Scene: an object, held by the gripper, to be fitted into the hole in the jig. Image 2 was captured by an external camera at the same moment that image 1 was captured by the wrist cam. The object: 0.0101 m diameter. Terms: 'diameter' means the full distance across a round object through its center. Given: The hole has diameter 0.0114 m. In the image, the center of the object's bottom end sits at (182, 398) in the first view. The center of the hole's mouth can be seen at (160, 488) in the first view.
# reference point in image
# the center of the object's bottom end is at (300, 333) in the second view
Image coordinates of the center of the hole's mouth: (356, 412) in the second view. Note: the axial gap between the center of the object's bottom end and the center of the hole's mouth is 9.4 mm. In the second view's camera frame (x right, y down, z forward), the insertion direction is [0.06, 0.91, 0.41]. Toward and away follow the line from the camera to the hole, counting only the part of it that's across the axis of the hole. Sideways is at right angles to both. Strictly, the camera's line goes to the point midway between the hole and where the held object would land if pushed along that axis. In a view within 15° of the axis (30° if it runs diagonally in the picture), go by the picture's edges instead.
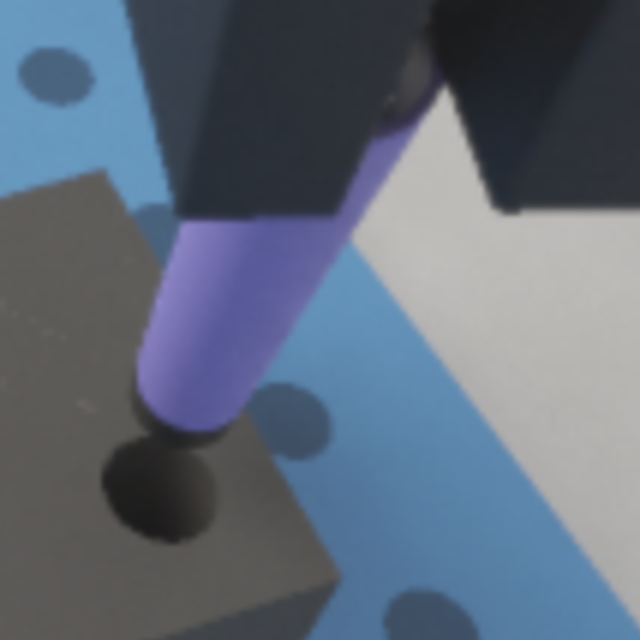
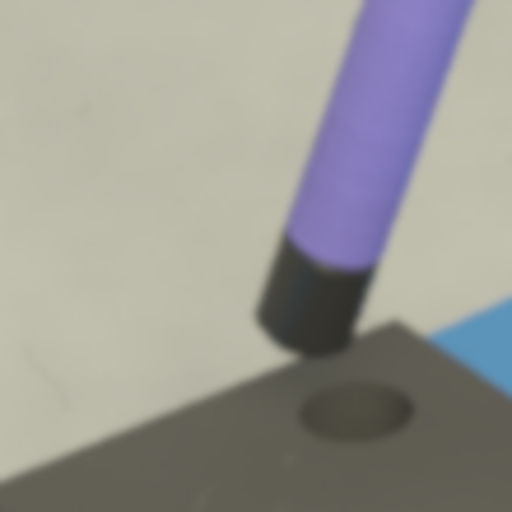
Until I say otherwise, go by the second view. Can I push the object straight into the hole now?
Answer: No. Swing the object's back end 20° left and 4° farther from the camera, pivoting on its bottom. Move the object 4.9 mm right. Then slide it straight in.
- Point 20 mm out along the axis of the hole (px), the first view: (201, 388)
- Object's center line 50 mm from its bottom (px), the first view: (240, 274)
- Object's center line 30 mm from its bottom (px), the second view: (389, 83)
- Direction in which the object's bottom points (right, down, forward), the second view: [-0.29, 0.85, 0.45]
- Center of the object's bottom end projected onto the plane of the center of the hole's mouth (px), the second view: (306, 416)
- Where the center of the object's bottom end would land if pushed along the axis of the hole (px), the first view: (164, 444)
